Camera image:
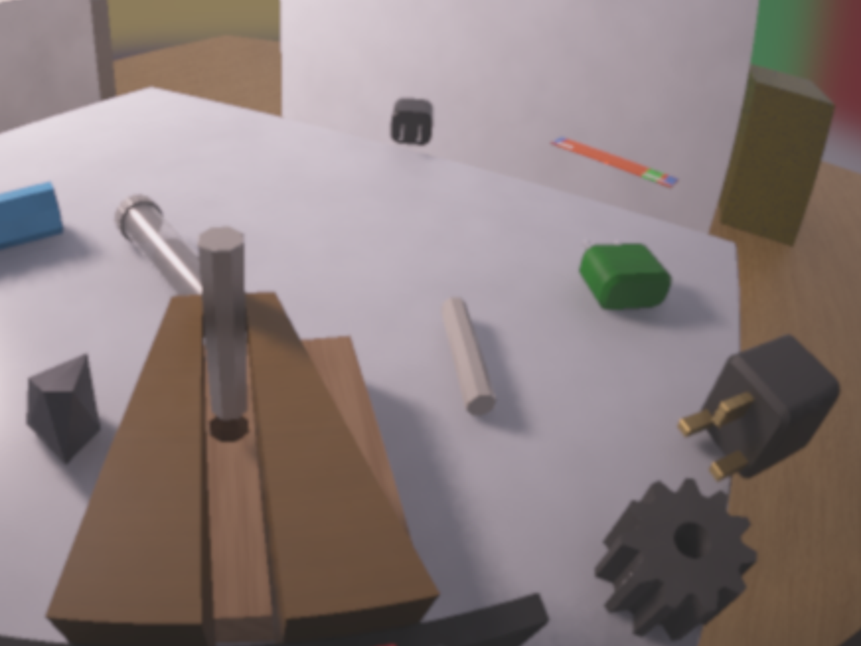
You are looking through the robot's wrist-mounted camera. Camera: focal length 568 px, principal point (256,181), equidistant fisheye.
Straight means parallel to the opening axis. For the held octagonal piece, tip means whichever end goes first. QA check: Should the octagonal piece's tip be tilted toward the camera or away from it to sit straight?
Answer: The tip should be tilted 3° toward the camera.
